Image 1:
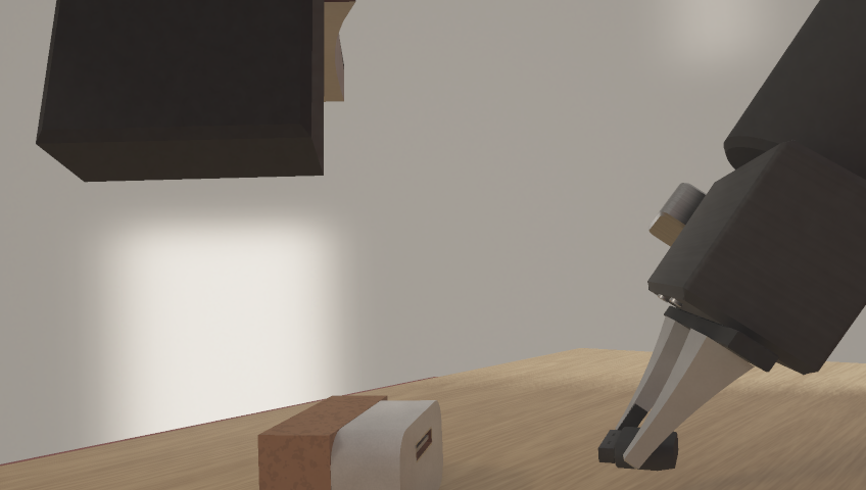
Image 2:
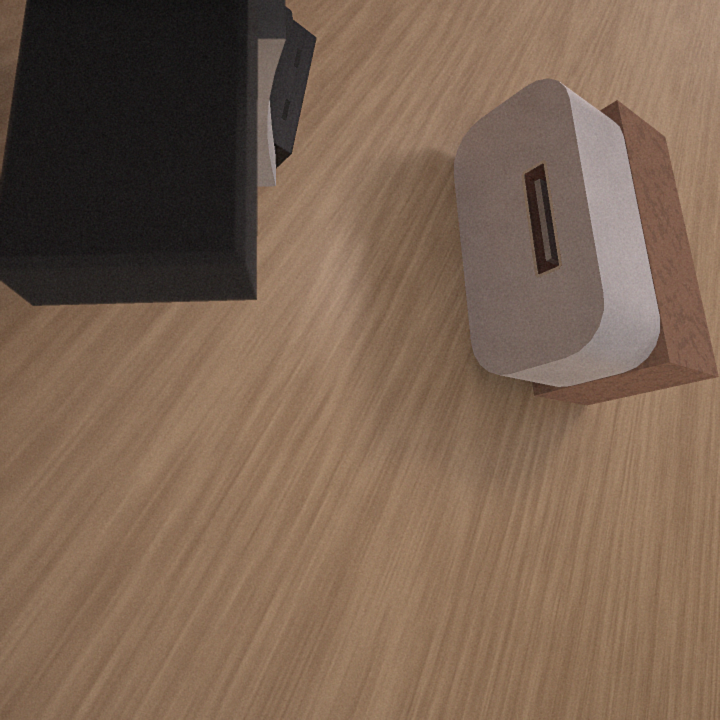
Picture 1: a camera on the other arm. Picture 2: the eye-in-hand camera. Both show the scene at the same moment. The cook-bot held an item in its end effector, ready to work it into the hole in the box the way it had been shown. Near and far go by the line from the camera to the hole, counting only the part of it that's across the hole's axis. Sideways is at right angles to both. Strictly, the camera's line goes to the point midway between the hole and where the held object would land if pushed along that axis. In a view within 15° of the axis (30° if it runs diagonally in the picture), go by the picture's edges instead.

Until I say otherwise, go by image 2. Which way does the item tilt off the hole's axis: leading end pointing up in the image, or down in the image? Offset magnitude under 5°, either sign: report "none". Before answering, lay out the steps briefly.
Leading end at (297, 101)
10 mm back along its center line: (250, 69)
If it were straight, that would be at (249, 78)
The difference has a component of 8.9 px up in the image
At about 5.98 px/mm, that's 8.9 / 5.98 = 1.5 mm
Its back end leans asin(1.5 / 10) = 9° that way, so its leading end points down in the image
Answer: down

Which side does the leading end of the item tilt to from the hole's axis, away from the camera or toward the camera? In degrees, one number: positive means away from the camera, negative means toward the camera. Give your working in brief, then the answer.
Leading end at (297, 101)
10 mm back along its center line: (250, 69)
If it were straight, that would be at (249, 78)
The difference has a component of 3.1 px away from the camera
At about 2.07 px/mm, that's 3.1 / 2.07 = 1.5 mm
Its back end leans asin(1.5 / 10) = 9° that way, so its leading end points toward the camera
Answer: -9

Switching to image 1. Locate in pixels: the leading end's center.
(604, 445)

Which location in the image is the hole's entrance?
(424, 443)

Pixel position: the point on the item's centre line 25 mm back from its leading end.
(668, 449)

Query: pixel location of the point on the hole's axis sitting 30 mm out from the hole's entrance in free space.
(492, 444)

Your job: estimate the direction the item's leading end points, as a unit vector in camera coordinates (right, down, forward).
[-0.91, 0.06, 0.40]

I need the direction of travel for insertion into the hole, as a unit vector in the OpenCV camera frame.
[-0.98, 0.05, 0.20]

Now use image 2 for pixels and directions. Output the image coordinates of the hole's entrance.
(540, 218)

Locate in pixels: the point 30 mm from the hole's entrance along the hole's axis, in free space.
(464, 181)

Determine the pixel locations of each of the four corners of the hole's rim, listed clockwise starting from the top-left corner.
(524, 174), (543, 162), (559, 265), (538, 274)

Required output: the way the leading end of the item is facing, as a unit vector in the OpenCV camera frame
[0.78, 0.34, 0.53]

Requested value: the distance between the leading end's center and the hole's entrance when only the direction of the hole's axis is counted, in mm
76.4 mm

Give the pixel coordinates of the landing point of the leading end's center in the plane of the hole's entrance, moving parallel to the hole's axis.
(541, 218)

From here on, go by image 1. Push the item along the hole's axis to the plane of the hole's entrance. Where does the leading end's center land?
(424, 443)

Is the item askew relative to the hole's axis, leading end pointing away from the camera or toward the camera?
away

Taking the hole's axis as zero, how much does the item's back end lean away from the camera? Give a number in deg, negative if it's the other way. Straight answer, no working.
-12
